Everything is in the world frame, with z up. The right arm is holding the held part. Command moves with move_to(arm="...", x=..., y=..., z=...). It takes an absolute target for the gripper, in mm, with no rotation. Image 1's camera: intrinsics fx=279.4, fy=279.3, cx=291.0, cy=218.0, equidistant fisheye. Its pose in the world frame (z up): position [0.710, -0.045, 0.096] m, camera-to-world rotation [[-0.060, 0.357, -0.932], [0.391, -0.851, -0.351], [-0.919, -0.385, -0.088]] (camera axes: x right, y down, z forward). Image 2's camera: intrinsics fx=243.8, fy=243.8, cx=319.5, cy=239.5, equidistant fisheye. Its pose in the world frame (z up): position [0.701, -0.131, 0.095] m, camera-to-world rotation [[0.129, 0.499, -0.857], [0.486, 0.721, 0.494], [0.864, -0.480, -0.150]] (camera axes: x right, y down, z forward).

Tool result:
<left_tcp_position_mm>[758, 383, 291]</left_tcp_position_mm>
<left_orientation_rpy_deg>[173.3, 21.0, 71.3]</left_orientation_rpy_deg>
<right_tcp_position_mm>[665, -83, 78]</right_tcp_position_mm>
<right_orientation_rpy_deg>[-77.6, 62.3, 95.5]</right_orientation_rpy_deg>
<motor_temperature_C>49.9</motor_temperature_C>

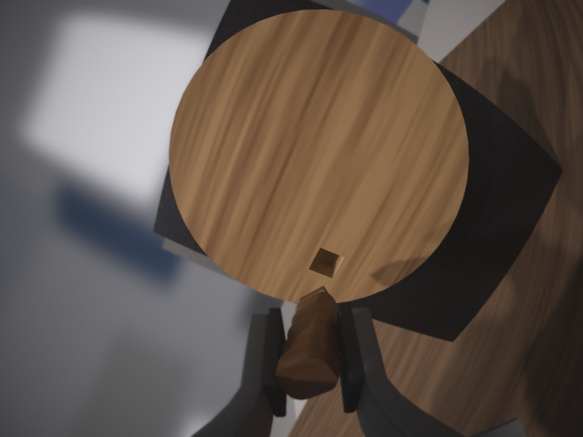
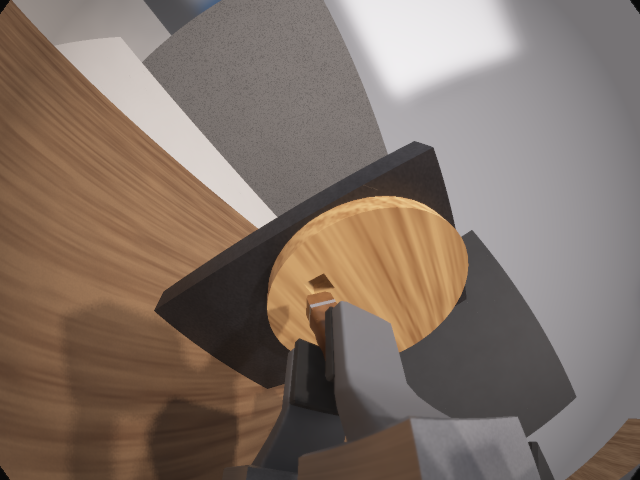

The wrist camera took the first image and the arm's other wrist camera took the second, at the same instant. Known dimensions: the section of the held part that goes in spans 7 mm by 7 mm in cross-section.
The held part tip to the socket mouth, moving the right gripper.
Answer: move_to(arm="right", x=654, y=-78, z=78)
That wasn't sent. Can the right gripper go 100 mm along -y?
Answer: move_to(arm="right", x=665, y=-183, z=78)
